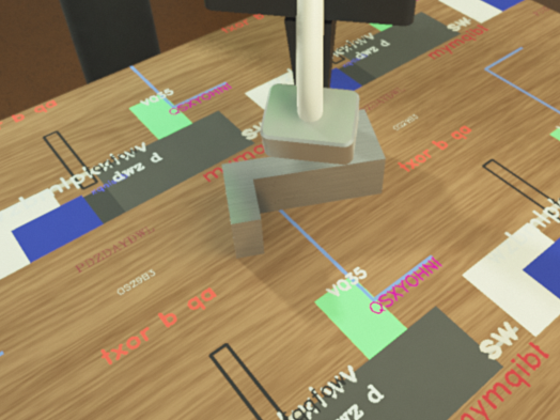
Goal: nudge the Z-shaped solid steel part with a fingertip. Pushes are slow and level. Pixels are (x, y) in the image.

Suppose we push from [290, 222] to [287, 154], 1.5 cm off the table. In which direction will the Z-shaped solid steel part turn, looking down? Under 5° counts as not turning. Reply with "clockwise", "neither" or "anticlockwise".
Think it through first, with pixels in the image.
In the image, it goes mostly up.
The center of mass is at [304, 179].
The push's line passes left of the center of mass.
Pushing up, left of the center of mass, turns it clockwise.
Answer: clockwise
